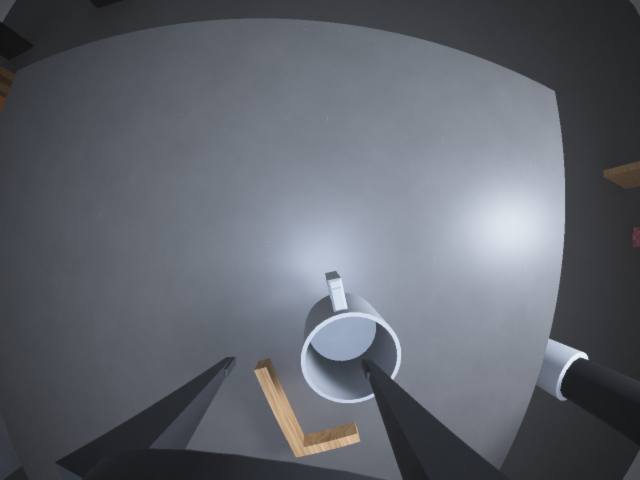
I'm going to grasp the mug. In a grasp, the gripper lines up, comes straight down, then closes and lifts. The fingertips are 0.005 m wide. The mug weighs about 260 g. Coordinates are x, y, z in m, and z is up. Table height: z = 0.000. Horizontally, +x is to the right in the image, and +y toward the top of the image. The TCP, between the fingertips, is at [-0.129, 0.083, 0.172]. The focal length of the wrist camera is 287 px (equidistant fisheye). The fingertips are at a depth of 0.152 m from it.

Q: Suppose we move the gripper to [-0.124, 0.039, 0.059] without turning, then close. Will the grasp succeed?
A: Yes

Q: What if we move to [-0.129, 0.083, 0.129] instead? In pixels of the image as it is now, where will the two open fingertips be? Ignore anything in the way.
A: [251, 337] and [352, 338]

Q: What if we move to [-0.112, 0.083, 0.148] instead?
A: [270, 347] and [380, 346]

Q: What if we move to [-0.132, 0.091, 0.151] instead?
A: [238, 336] and [350, 338]

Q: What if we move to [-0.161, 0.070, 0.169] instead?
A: [190, 372] and [304, 380]

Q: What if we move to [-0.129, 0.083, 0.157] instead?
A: [242, 351] and [357, 352]

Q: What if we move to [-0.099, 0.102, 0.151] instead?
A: [289, 322] and [402, 320]

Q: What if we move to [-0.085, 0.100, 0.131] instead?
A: [312, 316] and [413, 314]

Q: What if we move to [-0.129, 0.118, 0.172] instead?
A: [232, 301] and [363, 303]
